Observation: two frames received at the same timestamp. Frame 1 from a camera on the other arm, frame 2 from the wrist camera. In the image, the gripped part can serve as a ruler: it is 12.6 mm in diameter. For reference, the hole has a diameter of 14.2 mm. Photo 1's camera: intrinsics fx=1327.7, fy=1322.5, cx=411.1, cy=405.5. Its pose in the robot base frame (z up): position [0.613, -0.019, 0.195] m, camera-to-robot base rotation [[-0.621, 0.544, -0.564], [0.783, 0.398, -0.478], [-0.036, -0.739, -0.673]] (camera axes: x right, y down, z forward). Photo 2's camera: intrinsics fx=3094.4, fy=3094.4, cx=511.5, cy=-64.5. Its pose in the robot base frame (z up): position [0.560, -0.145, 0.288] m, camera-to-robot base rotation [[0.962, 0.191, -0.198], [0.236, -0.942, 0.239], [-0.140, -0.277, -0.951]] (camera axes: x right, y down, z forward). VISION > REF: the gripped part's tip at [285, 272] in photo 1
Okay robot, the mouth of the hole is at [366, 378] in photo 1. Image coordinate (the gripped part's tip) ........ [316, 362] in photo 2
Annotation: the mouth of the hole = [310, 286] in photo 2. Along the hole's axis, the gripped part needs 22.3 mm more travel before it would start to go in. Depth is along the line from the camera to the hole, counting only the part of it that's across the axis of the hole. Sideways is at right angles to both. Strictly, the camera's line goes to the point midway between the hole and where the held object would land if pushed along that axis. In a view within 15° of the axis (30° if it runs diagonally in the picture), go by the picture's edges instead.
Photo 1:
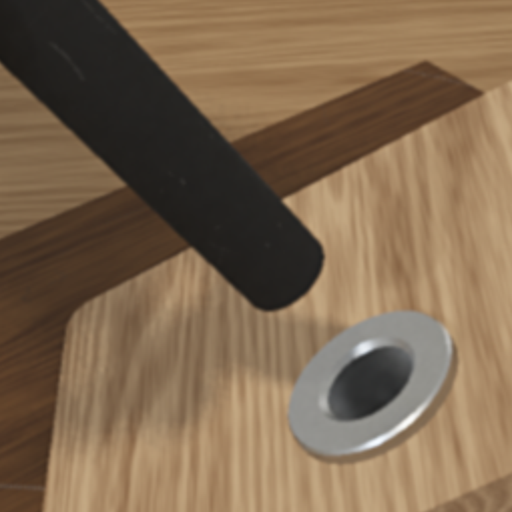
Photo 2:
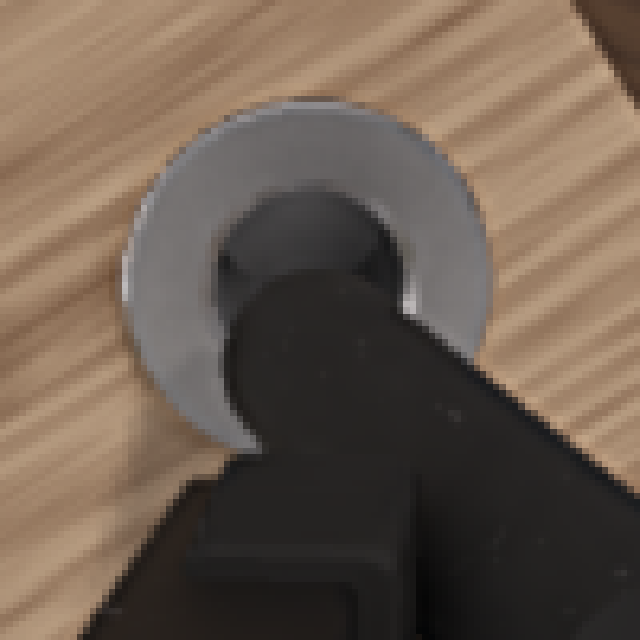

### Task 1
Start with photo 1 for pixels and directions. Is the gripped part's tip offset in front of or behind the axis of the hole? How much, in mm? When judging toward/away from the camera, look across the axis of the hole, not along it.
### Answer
0 mm
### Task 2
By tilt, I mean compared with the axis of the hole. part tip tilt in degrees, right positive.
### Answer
5
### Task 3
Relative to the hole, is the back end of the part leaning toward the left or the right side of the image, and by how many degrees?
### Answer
Toward the left side, 5 degrees
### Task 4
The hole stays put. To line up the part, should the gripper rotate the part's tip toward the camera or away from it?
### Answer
Rotate the tip 8° toward the camera.
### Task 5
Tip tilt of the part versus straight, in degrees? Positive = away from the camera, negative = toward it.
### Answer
+8°
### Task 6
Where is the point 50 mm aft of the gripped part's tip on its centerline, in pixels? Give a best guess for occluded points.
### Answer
[30, 11]
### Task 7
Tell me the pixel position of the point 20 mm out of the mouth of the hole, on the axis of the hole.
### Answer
[294, 285]
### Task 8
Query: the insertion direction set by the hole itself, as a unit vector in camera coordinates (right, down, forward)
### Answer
[0.46, 0.62, 0.63]
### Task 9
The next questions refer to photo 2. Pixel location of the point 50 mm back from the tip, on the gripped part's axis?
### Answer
[503, 547]
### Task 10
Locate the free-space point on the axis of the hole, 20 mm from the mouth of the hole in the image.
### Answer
[319, 350]
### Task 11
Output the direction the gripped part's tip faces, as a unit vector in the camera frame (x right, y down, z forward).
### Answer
[-0.25, -0.05, 0.97]
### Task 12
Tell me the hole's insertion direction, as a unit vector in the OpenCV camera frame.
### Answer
[-0.09, -0.10, 0.99]
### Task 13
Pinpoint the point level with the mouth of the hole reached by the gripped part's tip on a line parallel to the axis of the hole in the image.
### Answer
[306, 290]
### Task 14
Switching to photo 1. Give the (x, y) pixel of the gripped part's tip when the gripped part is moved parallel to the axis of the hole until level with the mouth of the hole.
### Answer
[365, 377]
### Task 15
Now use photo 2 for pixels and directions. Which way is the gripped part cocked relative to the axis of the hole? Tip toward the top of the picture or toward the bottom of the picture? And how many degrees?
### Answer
Down, 3°
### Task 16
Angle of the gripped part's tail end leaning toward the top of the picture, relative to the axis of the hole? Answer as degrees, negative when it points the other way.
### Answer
3
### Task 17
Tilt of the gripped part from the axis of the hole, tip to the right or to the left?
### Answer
Left
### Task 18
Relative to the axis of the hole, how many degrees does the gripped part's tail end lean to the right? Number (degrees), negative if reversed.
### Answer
9
